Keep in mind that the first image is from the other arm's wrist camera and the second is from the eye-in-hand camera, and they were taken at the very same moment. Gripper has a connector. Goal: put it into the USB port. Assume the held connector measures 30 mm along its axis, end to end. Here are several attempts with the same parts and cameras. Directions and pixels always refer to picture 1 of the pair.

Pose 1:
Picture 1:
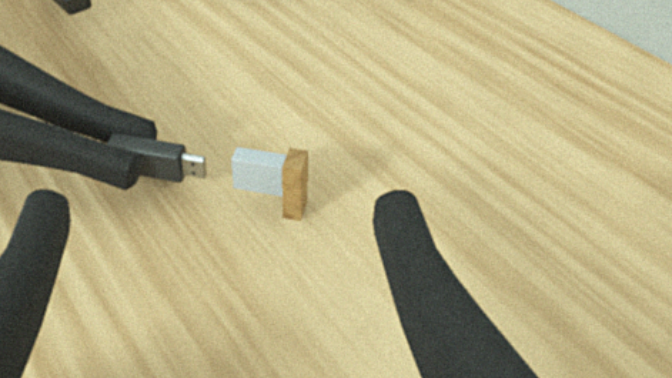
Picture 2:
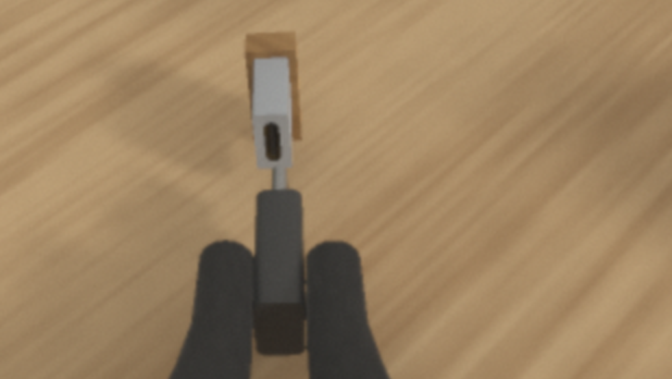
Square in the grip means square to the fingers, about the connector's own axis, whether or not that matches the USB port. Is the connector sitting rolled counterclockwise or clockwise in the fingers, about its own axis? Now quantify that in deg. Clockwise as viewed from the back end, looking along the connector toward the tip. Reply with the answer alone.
Counterclockwise, 2 degrees

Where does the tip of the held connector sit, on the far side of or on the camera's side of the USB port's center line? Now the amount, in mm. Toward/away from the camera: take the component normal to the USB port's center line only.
0 mm

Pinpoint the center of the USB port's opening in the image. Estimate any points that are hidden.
(235, 167)

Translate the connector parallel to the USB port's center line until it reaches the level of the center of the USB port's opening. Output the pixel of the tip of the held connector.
(234, 172)

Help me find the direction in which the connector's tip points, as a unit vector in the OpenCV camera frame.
[0.95, 0.16, -0.25]

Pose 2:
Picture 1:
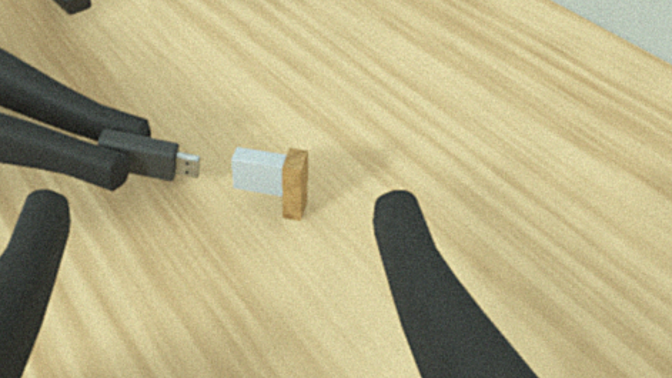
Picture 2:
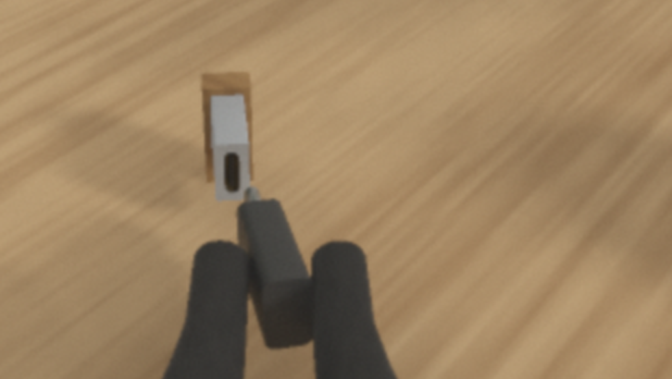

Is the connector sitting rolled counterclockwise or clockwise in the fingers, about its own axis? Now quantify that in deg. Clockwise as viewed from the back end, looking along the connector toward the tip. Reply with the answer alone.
Counterclockwise, 1 degree

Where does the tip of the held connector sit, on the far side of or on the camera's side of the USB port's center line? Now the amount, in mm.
Camera's side, 2 mm

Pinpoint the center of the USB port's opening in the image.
(235, 167)

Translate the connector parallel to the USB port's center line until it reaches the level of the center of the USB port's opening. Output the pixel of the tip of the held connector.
(232, 172)

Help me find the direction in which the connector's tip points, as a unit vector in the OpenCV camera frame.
[0.98, 0.19, -0.09]

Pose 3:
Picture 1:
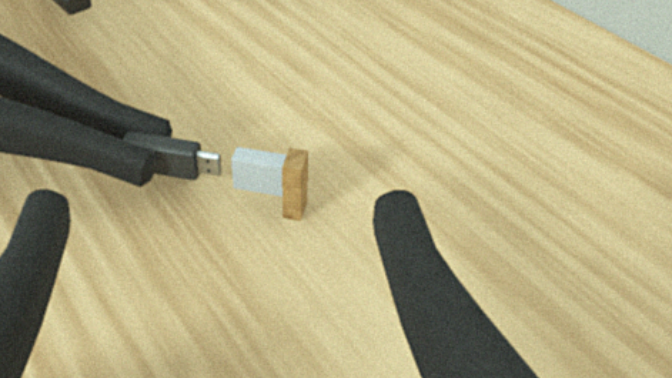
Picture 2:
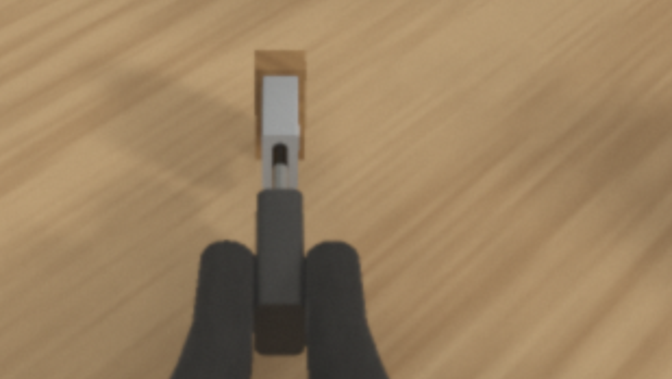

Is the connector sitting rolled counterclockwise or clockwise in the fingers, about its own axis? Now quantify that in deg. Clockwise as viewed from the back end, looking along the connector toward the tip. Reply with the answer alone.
0 degrees

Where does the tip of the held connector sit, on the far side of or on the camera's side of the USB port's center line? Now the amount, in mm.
0 mm

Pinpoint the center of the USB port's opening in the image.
(235, 167)

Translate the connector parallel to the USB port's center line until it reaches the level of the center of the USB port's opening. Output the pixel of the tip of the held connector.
(235, 167)

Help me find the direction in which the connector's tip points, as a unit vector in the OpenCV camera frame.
[0.95, 0.15, -0.26]
